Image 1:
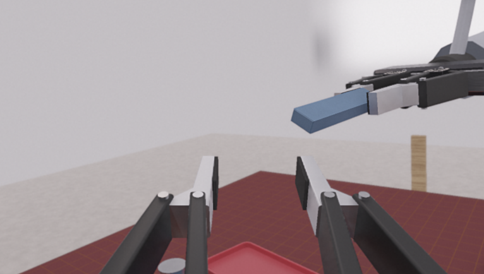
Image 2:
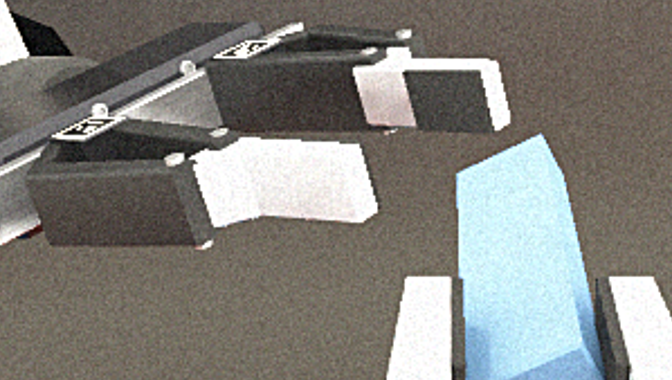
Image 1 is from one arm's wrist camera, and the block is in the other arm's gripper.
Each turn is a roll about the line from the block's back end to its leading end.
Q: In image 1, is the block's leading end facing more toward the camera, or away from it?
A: toward
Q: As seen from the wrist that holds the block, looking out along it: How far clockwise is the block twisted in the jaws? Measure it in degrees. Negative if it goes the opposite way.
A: -26.9
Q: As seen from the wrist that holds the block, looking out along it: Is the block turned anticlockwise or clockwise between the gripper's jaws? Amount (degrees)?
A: 26.9° anticlockwise
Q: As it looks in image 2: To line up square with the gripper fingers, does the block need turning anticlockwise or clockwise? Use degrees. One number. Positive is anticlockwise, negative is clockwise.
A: -26.9
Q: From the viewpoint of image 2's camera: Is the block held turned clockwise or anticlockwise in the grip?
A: anticlockwise
